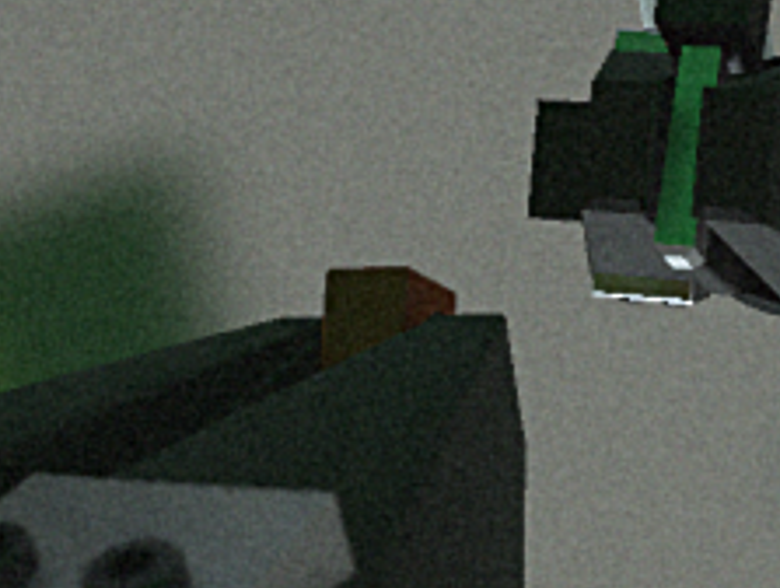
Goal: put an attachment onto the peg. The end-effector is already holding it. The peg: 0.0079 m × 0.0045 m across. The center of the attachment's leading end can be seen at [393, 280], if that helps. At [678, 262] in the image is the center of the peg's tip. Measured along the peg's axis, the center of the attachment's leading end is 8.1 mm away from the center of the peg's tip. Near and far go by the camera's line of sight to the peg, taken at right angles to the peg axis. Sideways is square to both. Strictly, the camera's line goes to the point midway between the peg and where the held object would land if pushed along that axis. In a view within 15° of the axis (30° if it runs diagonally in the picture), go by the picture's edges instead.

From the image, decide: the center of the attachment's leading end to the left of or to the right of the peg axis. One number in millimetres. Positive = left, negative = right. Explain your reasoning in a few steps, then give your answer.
Leading end at [393, 280], peg at [678, 262]
Gap along the axis ≈ 8.1 mm
Pushed straight on, it lands at [407, 200]
Its miss has a component of 278.5 px left
Scale that way ≈ 9.37 px/mm
Offset = 278.5 / 9.37 = 29.7 mm
Final answer: 29.7
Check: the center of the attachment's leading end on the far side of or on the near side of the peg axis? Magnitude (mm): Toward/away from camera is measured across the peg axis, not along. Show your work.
Leading end at [393, 280], peg at [678, 262]
Gap along the axis ≈ 8.1 mm
Pushed straight on, it lands at [407, 200]
Its miss has a component of 20.1 px to the near side
Scale that way ≈ 1.88 px/mm
Offset = 20.1 / 1.88 = 10.7 mm
Final answer: Near side, 10.7 mm
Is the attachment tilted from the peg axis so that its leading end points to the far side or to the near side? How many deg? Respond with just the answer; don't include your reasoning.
Far side, 3°
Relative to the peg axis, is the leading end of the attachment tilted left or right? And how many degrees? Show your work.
Leading end at [393, 280]
10 mm back along its center line: [387, 381]
If it were straight, that would be at [379, 381]
The difference has a component of 9.1 px right
At about 9.9 px/mm, that's 9.1 / 9.9 = 0.9 mm
Its tail end leans asin(0.9 / 10) = 5° that way, so its leading end points left
Final answer: Left, 5°
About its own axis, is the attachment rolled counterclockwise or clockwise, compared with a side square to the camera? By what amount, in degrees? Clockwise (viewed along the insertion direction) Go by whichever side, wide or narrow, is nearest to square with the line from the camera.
Counterclockwise, 27°
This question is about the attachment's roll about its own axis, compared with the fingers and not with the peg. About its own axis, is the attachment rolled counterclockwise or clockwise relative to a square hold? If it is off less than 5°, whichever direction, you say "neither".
neither
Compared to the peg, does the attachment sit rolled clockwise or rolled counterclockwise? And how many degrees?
Counterclockwise, 1°
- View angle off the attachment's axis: 79°
